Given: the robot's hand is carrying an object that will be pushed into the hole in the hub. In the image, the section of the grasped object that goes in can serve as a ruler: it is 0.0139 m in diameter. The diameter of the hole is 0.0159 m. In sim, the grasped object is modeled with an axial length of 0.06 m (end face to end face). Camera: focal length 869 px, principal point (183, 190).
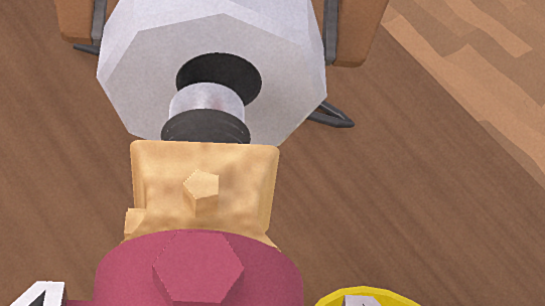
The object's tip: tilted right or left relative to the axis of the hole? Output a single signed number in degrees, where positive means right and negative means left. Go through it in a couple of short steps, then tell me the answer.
Tip at (207, 106)
30 mm back along its center line: (200, 242)
If it were straight, that would be at (200, 242)
The difference has a component of 0.0 px left
At about 6.01 px/mm, that's 0.0 / 6.01 = 0.0 mm
Its back end leans asin(0.0 / 30) = 0° that way
Final answer: 0
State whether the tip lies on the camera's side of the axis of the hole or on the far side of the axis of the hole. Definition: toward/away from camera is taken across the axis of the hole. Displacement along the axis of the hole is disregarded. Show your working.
Tip at (207, 106), hole at (218, 83)
Gap along the axis ≈ 10.1 mm
Pushed straight in, it lands at (208, 67)
Its miss has a component of 15.4 px towards the camera
Scale that way ≈ 3.55 px/mm
Offset = 15.4 / 3.55 = 4.3 mm
Final answer: camera's side
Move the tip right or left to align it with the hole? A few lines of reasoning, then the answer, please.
Tip at (207, 106), hole at (218, 83)
Gap along the axis ≈ 10.1 mm
Pushed straight in, it lands at (208, 67)
Its miss has a component of 10.4 px left
Scale that way ≈ 5.11 px/mm
Offset = 10.4 / 5.11 = 2.0 mm
Final answer: right
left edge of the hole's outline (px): (178, 81)
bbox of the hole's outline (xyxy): [178, 54, 258, 110]
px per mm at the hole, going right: 5.1
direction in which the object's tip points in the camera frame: [0.05, -0.81, 0.59]
